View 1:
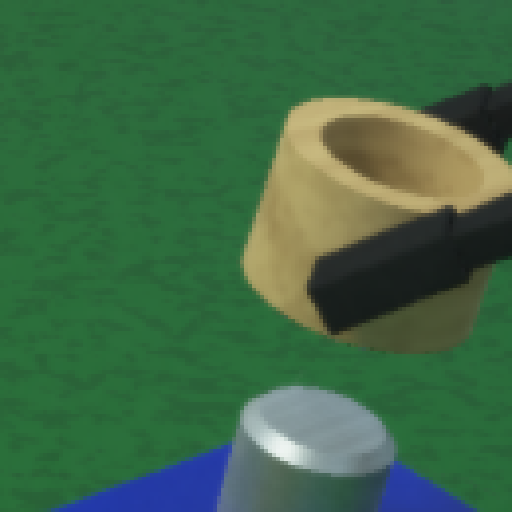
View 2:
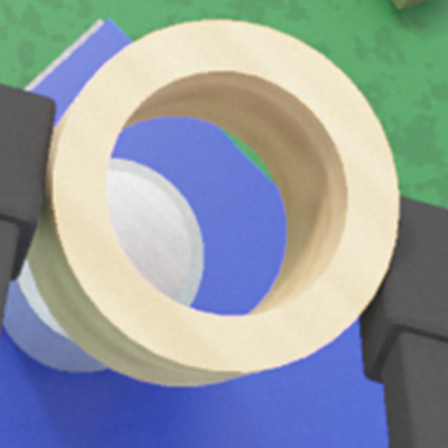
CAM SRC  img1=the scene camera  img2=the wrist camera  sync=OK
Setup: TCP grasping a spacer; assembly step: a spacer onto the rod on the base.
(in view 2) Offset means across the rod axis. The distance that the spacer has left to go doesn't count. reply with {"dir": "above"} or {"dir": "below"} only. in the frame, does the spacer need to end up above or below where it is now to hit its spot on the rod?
{"dir": "above"}
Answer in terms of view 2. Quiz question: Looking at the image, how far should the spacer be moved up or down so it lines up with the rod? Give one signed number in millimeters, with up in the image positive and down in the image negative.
+0.8 mm
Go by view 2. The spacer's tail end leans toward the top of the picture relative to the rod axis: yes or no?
No
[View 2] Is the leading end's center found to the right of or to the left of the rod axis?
Right
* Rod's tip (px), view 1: (322, 420)
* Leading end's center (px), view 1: (357, 293)
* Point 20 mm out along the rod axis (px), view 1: (356, 297)
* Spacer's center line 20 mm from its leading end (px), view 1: (399, 168)
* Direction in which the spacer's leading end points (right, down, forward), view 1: [-0.26, 0.84, 0.47]
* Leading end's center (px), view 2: (179, 225)
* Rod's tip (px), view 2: (112, 248)
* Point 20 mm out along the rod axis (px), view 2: (145, 213)
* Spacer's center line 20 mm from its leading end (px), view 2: (223, 194)
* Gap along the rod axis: 18.8 mm
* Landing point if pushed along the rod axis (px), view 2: (145, 256)
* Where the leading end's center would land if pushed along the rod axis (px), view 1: (325, 407)
